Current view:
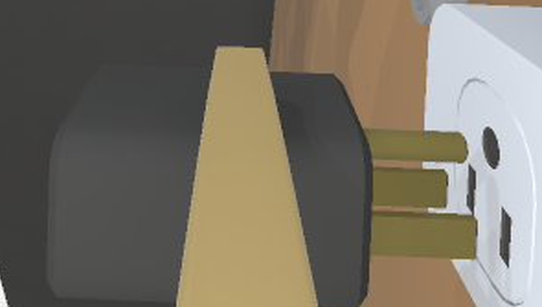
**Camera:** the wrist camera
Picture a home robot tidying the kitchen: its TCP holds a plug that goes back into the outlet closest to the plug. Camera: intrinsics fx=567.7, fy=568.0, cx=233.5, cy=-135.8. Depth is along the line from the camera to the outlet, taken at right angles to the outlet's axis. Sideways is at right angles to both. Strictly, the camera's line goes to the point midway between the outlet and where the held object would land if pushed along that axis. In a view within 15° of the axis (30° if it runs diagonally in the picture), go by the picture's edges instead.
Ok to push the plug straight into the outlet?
Yes. It's lined up and straight, so slide it straight in.
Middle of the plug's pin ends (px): (461, 181)
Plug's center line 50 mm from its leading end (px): (167, 169)
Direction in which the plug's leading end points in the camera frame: [1.00, 0.04, -0.01]
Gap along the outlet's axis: 4.6 mm
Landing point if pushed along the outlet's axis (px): (488, 182)
